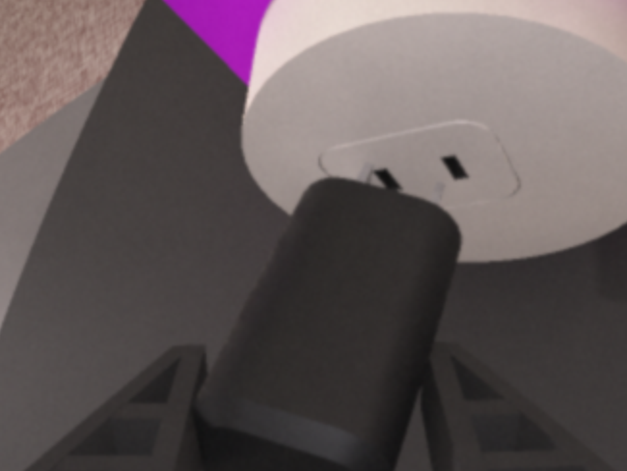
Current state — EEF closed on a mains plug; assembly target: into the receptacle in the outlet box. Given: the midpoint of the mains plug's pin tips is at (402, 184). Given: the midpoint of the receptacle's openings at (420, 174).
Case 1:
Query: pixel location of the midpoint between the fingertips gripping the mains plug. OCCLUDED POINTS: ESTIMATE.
(315, 375)
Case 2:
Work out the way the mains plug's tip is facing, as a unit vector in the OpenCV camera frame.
[0.32, -0.77, 0.56]
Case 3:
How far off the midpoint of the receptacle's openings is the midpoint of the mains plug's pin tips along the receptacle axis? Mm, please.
2.6 mm
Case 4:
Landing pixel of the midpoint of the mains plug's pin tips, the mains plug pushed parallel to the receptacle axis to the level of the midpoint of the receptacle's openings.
(403, 172)
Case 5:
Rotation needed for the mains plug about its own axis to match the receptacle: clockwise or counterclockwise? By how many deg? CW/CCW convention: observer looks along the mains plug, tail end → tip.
counterclockwise, 28°
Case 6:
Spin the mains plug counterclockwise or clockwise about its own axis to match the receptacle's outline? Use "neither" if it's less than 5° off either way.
counterclockwise
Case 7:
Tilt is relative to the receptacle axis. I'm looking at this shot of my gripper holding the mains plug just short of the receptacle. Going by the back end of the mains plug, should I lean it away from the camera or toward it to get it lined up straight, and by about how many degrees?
Away from the camera, 19°
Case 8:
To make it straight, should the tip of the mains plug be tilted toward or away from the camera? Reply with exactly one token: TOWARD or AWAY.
TOWARD
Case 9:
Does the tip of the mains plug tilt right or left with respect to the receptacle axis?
right
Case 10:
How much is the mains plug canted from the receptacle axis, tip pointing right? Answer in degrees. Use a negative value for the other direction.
12
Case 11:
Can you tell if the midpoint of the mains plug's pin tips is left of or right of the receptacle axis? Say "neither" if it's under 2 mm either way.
left
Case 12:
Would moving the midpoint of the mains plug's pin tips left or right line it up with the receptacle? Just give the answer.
right
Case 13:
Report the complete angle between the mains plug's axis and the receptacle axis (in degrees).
23°
